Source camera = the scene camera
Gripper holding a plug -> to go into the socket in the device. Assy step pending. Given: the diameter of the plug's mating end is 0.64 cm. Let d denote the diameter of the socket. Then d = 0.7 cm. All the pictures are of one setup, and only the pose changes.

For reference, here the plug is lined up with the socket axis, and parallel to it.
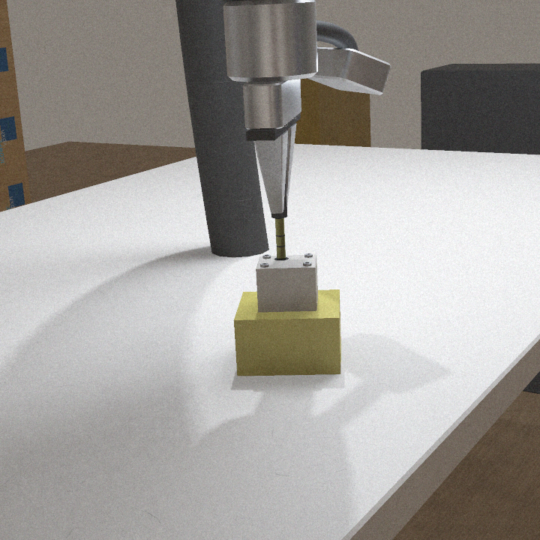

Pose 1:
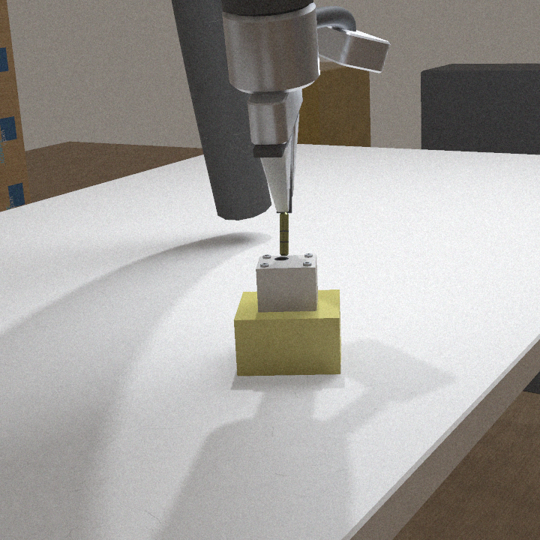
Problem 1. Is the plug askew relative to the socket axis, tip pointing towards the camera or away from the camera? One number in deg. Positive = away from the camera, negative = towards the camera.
-18
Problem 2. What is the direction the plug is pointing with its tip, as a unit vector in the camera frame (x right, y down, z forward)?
[0.00, 1.00, -0.02]
